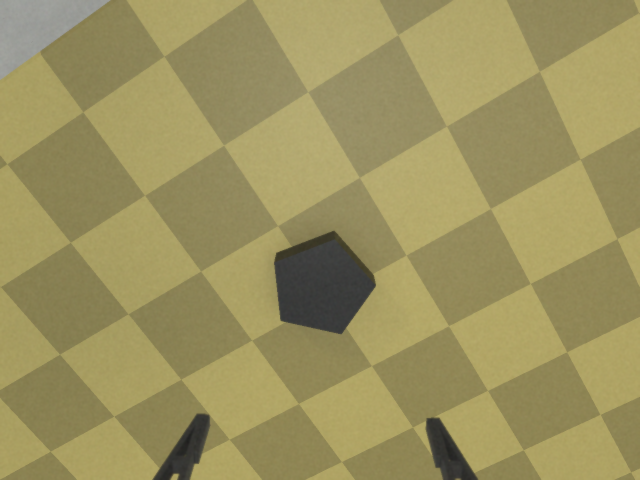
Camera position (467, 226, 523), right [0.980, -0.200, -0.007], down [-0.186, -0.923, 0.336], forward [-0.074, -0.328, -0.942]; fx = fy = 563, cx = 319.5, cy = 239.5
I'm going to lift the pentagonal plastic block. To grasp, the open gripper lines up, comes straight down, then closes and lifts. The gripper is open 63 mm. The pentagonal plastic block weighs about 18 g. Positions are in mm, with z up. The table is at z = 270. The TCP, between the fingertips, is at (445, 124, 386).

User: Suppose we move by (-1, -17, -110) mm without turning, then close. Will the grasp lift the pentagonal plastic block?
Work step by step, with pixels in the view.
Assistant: Open fingertips: (260, 305) and (389, 307)
Their height above the table: 6 mm
Way in: clear.
The fingers overlap it by 7 mm from their tips.
Width at the pads: 37 mm
Once gripped, the pads press on it about 20° from head-on.
Weight: about 18 g
Center of mass: (321, 283), 12 mm horizontally from the middle of where it's gripped
The pads can hold that.
Answer: Yes
